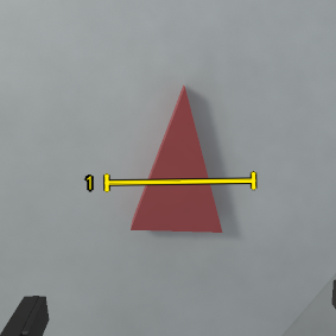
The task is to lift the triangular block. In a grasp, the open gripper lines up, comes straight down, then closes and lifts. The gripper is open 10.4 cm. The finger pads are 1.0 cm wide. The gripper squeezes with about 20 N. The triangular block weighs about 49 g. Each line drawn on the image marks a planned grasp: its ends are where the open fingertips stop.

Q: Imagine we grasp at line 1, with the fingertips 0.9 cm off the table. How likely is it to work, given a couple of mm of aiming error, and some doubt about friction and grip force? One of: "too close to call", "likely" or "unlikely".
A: likely
